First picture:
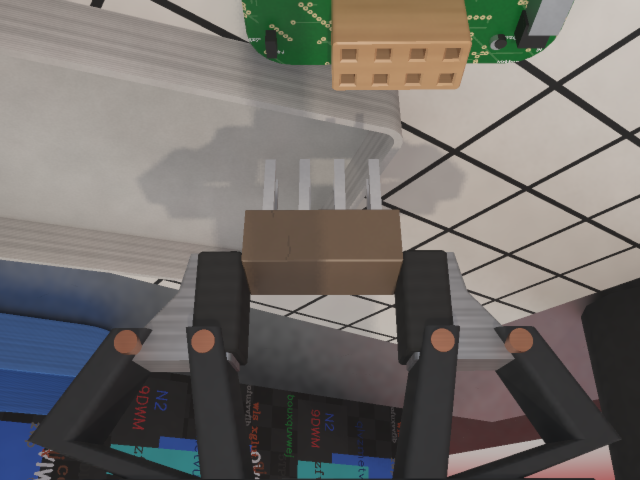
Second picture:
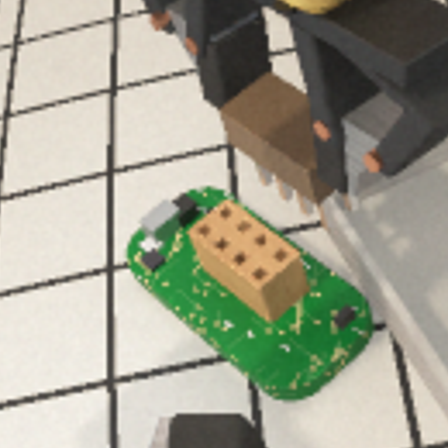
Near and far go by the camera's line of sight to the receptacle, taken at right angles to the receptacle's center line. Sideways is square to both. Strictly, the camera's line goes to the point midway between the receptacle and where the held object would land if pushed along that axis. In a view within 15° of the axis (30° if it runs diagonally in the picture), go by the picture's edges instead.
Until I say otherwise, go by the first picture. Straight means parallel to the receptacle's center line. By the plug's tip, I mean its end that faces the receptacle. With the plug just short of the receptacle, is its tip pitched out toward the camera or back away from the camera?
Back away from the camera

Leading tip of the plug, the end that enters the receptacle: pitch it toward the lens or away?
Toward the lens

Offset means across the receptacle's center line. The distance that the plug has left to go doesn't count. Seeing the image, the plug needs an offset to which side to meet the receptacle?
The right

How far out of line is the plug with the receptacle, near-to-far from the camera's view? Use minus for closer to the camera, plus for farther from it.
+11.6 mm

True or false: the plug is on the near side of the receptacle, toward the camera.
False

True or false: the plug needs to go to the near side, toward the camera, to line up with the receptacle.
True
